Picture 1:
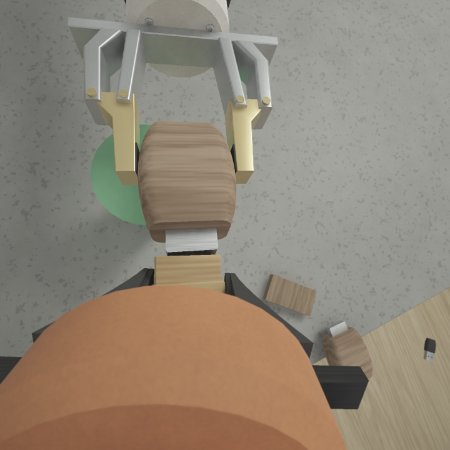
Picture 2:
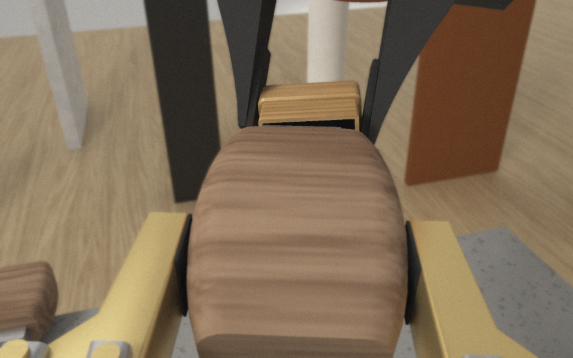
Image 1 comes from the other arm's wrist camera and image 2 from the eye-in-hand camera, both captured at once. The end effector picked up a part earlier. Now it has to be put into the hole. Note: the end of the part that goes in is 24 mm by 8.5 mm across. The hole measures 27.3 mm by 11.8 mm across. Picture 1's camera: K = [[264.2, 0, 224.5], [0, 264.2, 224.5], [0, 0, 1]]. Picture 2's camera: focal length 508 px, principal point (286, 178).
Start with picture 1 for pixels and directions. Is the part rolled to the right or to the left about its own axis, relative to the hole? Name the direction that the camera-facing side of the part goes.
left
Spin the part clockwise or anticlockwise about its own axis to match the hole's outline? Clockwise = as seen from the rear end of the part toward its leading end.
anticlockwise
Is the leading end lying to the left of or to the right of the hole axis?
right
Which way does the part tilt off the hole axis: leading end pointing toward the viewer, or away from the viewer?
toward
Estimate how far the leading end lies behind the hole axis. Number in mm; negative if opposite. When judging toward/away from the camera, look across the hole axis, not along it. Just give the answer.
-1.3
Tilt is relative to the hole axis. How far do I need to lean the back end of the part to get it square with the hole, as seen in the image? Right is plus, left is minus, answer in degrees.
2°
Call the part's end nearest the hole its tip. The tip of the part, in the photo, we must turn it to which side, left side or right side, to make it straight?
left
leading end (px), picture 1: (192, 253)
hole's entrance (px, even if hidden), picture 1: (186, 256)
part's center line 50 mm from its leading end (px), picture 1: (186, 167)
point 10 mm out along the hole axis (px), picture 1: (186, 236)
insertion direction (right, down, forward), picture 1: [0.05, 0.98, -0.20]
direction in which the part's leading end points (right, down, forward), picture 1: [0.11, 0.91, -0.40]
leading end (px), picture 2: (300, 136)
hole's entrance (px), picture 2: (309, 138)
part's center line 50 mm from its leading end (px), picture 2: (296, 279)
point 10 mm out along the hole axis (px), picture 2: (308, 155)
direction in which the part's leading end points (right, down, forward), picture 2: [0.04, -0.71, 0.70]
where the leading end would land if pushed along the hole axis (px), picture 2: (300, 134)
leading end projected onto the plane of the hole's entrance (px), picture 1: (192, 256)
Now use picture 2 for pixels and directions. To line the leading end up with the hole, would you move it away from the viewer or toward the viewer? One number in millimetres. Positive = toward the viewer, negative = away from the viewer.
-1.3
